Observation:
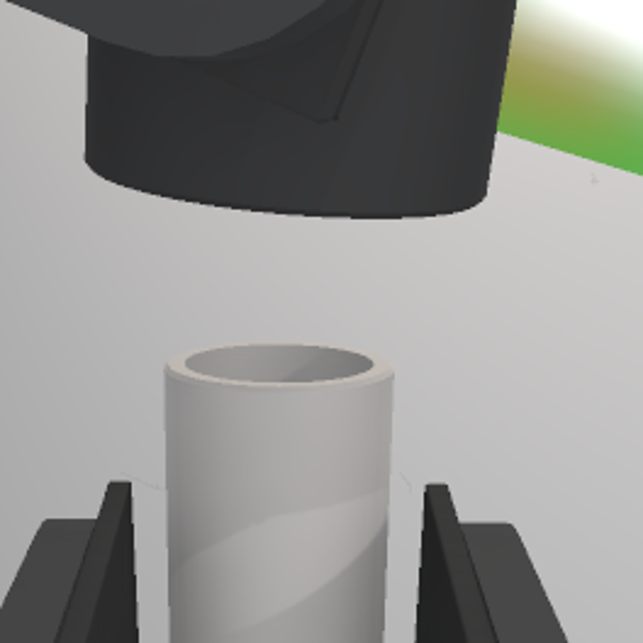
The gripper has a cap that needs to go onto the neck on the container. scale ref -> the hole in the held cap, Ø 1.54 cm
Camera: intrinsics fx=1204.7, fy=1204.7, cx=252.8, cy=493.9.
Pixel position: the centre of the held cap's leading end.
[285, 179]

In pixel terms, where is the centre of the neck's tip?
[278, 362]

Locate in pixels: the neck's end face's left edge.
[164, 361]

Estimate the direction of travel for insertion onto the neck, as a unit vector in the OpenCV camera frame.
[0.00, 0.95, 0.31]

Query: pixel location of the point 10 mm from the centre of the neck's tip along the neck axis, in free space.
[280, 198]

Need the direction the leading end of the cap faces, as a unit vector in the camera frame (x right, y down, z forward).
[-0.08, 0.91, 0.40]

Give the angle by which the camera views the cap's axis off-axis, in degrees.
81 degrees

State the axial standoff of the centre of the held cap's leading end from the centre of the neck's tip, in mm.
12.0 mm

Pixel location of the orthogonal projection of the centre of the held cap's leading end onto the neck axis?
[280, 164]

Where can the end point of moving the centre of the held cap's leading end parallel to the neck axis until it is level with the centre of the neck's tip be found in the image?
[282, 422]

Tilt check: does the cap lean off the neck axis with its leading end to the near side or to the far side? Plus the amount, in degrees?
Far side, 6 degrees

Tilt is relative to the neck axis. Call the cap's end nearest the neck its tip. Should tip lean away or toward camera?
toward

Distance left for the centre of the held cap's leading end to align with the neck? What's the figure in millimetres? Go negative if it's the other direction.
0.3

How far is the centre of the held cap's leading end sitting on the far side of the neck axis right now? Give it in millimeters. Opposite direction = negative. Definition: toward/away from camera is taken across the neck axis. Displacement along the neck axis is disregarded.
-15.2

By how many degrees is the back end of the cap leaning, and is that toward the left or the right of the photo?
5°, toward the right.

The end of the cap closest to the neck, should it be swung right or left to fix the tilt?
It should be swung right.

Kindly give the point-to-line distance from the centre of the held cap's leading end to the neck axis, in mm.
15.2 mm

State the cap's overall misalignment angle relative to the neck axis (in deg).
7 degrees
